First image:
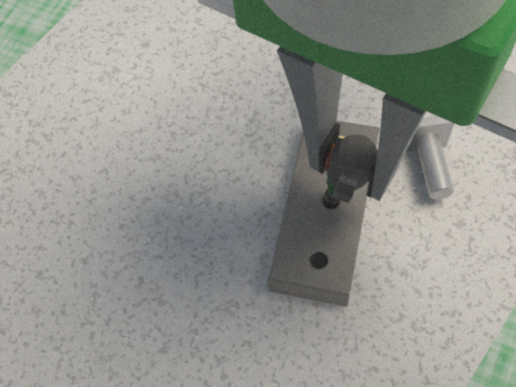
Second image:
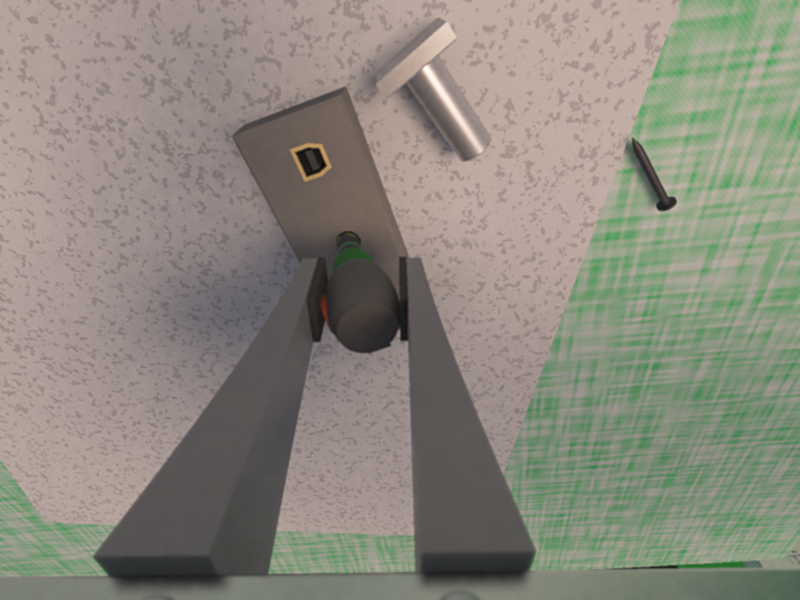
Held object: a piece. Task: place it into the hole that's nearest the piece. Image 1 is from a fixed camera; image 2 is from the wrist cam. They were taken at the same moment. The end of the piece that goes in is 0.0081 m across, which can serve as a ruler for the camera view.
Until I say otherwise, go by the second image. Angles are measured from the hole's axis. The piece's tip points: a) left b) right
a
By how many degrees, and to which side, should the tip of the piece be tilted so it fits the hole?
10.7° to the right
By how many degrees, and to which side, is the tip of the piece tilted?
10.7° to the left
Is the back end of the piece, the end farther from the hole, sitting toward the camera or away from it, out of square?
Toward the camera
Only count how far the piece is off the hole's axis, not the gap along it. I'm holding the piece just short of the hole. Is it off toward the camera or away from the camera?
It's off toward the camera.
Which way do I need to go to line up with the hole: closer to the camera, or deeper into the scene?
Deeper into the scene.
